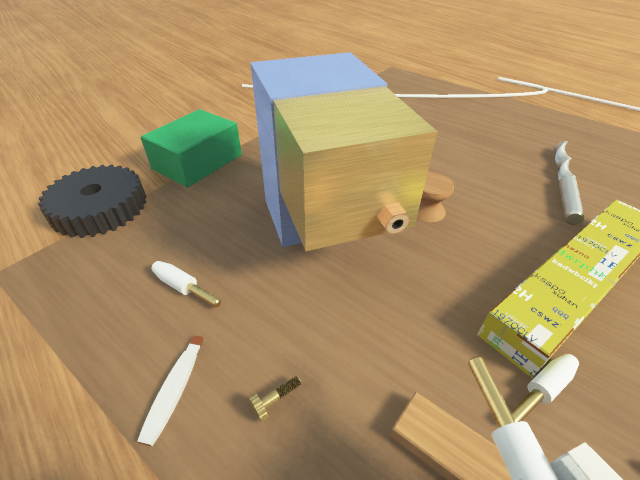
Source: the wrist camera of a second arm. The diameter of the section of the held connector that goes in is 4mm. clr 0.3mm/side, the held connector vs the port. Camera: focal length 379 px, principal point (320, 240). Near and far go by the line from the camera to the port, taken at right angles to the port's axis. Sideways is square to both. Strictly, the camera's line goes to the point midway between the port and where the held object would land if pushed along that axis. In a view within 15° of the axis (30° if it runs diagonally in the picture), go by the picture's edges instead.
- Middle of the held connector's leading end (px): (474, 359)
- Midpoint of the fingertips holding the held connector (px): (527, 477)
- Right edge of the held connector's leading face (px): (479, 357)
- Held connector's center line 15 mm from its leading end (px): (502, 416)
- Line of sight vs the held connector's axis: 67.4°
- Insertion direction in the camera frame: [-0.31, -0.65, 0.69]
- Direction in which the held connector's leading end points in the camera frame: [-0.16, -0.68, 0.71]
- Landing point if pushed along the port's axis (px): (384, 227)
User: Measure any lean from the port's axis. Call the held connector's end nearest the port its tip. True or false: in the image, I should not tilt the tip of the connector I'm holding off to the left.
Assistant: False
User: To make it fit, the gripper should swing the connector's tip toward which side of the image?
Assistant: Left
